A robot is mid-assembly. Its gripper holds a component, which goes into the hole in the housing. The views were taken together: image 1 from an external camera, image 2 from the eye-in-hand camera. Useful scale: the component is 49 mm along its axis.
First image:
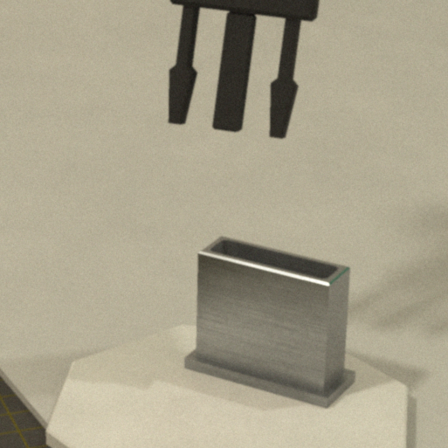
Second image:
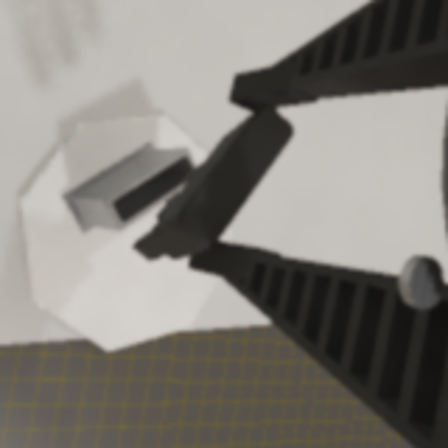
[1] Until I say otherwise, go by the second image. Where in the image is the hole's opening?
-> (155,188)
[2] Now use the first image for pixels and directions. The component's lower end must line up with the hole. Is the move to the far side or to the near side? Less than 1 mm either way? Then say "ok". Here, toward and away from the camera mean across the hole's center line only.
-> Near side
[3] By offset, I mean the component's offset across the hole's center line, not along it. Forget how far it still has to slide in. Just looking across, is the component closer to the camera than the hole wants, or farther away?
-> farther away
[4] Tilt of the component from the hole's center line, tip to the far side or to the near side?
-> Near side
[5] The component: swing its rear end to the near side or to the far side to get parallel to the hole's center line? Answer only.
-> Near side
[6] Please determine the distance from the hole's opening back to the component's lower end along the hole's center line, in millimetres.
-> 28.7 mm
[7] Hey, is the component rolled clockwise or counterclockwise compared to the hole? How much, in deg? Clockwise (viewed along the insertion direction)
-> Counterclockwise, 17 degrees
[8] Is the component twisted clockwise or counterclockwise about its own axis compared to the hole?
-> Counterclockwise
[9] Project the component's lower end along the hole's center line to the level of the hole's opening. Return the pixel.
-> (223,247)
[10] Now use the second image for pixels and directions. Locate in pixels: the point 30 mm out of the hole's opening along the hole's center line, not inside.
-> (206,190)
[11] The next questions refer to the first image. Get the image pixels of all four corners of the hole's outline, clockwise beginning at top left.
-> (207,250), (223,238), (340,267), (325,279)
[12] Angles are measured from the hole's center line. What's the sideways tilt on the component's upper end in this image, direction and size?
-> Right, 6°
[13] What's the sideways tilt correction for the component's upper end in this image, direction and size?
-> Left, 6°
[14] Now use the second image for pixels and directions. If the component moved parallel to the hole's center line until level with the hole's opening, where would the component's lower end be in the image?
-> (124,211)
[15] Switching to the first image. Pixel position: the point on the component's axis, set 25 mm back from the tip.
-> (241,17)
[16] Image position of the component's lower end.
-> (226,130)
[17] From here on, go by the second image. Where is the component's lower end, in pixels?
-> (169,216)
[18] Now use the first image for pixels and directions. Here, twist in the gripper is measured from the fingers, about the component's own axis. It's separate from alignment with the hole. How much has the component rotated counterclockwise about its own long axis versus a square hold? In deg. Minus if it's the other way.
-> -25
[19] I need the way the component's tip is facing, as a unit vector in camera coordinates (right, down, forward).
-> [-0.12, 0.98, 0.14]
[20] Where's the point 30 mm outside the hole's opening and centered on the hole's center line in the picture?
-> (278,134)
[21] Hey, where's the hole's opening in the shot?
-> (273,258)
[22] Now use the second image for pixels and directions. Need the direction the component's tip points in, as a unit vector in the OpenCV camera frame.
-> [-0.36, 0.25, 0.90]
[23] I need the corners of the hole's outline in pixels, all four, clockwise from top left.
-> (110,202), (186,153), (197,174), (122,224)
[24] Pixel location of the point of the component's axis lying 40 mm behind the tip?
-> (224,181)
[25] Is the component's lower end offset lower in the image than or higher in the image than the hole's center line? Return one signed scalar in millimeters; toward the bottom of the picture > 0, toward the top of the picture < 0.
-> +7.7
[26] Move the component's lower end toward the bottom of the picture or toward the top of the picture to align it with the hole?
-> Up
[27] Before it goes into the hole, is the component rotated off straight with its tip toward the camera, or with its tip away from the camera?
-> It's rotated with its tip away from the camera.
